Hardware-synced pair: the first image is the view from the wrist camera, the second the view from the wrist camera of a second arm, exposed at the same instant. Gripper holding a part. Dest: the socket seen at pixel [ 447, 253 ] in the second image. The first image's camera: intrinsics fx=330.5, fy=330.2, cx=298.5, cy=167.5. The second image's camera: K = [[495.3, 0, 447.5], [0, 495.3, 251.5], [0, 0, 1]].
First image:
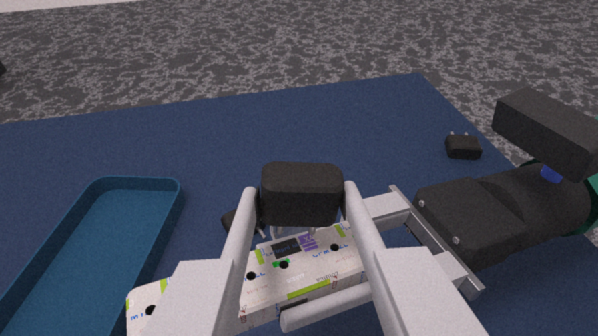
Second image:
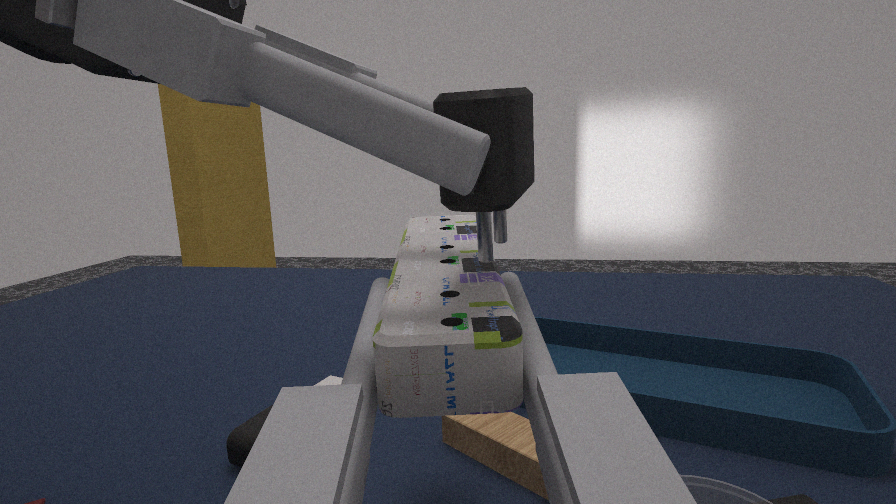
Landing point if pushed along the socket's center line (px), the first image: (295, 238)
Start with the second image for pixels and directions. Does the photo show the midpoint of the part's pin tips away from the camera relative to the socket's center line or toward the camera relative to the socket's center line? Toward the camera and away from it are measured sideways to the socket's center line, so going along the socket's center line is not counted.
Toward
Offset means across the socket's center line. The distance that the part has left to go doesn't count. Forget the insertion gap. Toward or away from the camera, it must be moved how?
Away from the camera
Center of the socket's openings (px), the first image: (267, 270)
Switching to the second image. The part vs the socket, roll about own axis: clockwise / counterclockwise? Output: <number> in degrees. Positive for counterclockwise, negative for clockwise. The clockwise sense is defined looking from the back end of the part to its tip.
-20
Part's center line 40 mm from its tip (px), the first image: (301, 184)
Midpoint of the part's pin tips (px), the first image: (295, 232)
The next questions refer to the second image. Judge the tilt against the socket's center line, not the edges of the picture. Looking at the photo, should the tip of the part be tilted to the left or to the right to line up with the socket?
To the left.
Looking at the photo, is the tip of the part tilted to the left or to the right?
To the right.
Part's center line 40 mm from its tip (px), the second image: (487, 116)
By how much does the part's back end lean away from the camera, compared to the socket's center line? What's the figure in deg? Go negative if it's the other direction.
-2
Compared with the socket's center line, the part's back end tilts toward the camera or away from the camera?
Toward
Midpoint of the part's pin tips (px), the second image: (493, 251)
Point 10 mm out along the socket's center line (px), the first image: (267, 259)
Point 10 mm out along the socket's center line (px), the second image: (446, 226)
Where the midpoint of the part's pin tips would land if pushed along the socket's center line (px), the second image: (494, 270)
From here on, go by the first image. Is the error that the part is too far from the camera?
Yes
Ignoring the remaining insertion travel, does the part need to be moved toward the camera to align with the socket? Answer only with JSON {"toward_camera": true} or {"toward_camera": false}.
{"toward_camera": true}
